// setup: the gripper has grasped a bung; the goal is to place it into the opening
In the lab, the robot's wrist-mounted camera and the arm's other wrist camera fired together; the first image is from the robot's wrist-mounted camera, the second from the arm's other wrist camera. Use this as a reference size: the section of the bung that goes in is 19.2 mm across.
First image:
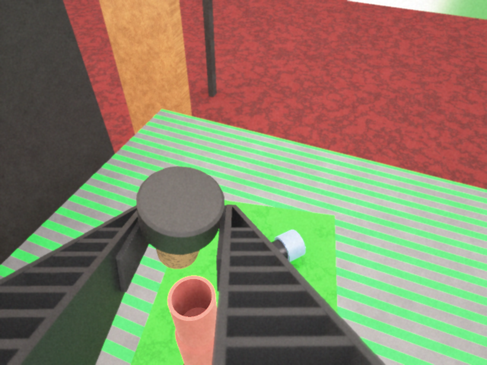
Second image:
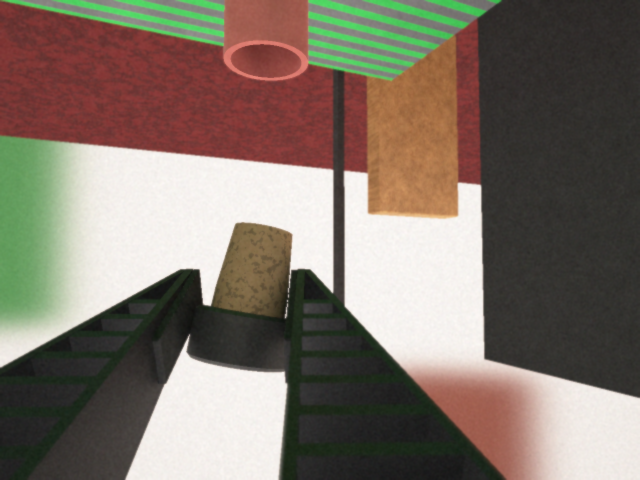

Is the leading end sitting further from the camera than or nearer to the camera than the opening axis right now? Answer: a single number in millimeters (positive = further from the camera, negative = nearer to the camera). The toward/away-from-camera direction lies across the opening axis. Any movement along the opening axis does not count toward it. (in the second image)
-4.3
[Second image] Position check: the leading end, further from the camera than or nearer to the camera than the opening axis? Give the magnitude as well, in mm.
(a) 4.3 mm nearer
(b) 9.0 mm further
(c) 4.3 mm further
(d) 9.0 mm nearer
a
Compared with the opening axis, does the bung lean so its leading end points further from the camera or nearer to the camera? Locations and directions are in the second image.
Further
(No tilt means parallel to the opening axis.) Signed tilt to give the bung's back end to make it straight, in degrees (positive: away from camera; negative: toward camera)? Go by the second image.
+5°
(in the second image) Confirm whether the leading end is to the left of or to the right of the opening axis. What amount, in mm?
Left, 0.2 mm
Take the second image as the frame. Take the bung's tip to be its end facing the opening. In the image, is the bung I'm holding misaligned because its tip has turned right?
Yes
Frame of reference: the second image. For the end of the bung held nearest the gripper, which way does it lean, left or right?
left
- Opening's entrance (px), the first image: (191,297)
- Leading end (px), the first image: (178,250)
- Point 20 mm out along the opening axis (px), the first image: (187,277)
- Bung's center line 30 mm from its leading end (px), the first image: (181,206)
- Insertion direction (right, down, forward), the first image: [-0.02, 0.70, 0.72]
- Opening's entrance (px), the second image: (266,62)
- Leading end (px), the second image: (264,230)
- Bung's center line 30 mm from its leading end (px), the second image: (242,341)
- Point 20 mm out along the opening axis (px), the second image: (265,130)
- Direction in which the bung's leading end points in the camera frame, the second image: [0.16, -0.97, 0.16]
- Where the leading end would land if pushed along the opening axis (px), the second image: (265,54)
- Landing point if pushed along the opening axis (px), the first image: (190,305)
